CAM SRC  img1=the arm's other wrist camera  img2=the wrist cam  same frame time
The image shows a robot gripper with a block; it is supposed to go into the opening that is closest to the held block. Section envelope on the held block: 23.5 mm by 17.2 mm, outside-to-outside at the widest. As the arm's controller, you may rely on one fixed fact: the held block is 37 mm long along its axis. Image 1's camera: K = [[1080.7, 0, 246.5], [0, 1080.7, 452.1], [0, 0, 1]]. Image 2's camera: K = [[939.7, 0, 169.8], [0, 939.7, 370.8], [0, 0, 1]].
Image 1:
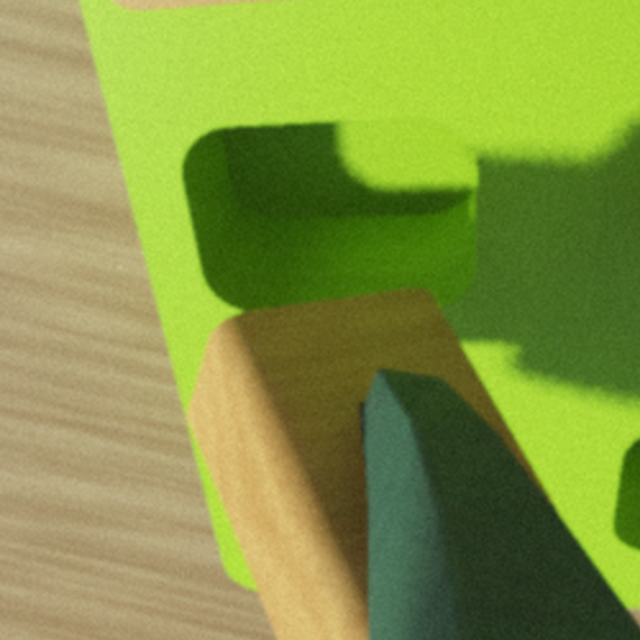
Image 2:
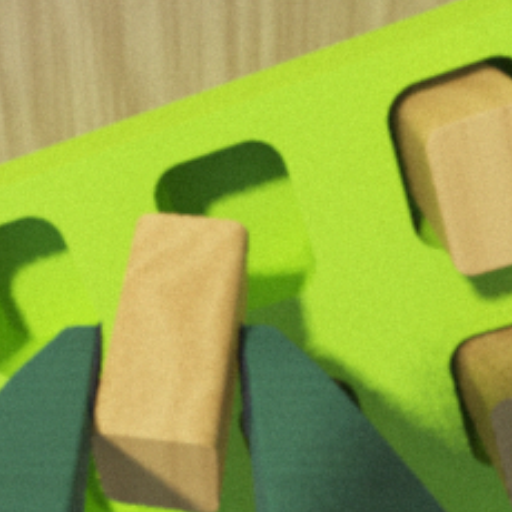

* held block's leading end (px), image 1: (307, 357)
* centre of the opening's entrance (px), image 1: (330, 224)
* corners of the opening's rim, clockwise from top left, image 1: (171, 129), (477, 113), (475, 310), (210, 314)
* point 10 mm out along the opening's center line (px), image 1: (319, 284)
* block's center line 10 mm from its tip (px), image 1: (348, 438)
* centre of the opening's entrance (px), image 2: (236, 232)
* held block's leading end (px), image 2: (194, 264)
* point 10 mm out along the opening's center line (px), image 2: (236, 253)
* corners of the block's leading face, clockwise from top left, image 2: (135, 210), (249, 220), (247, 311), (146, 301)
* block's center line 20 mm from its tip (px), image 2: (175, 370)
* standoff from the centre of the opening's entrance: 13.0 mm
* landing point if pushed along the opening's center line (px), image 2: (196, 237)
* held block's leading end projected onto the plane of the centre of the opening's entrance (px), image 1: (322, 276)

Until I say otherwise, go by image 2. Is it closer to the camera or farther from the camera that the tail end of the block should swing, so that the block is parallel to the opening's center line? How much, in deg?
32 degrees closer

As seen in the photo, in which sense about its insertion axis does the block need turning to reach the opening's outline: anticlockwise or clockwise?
anticlockwise

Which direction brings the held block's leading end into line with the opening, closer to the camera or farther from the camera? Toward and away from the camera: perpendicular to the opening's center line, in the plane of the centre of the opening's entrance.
closer

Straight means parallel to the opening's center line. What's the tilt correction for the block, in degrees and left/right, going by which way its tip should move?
6° left

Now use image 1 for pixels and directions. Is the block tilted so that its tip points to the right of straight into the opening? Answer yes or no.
no
